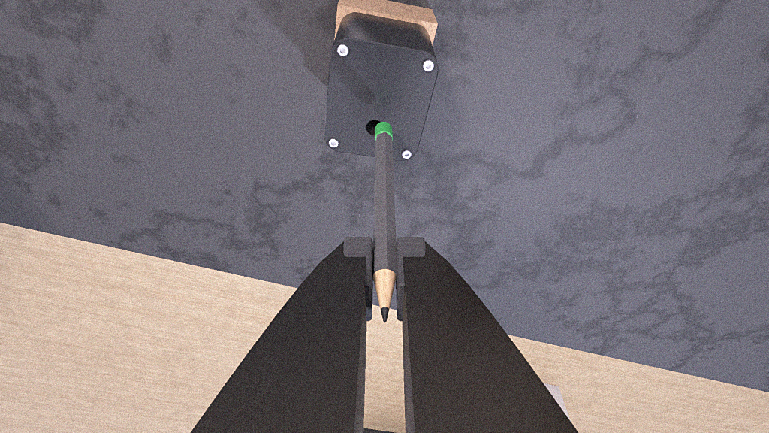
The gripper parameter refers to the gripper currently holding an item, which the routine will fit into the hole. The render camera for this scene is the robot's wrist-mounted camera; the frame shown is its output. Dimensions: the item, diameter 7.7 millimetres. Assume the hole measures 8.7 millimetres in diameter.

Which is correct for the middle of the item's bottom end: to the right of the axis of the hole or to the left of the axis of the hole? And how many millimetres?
Right, 4 mm

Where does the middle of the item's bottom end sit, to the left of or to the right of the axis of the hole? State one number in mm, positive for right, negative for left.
+4

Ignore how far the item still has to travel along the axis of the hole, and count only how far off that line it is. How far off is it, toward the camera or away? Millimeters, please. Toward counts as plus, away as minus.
+7 mm

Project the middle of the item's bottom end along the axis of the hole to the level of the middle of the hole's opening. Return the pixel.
(383,114)

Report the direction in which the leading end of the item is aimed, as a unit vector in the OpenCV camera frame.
[0.00, -0.65, 0.76]

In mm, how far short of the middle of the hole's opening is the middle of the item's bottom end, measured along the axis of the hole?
14 mm

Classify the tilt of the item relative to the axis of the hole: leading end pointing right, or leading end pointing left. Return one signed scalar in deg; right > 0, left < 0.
0

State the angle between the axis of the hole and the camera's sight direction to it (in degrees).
28°

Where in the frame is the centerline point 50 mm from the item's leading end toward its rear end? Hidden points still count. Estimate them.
(384,193)

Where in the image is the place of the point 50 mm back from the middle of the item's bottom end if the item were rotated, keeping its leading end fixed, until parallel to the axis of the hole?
(383,194)

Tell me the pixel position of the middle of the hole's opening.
(374,128)

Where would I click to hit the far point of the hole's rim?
(374,135)

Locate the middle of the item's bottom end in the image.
(383,128)
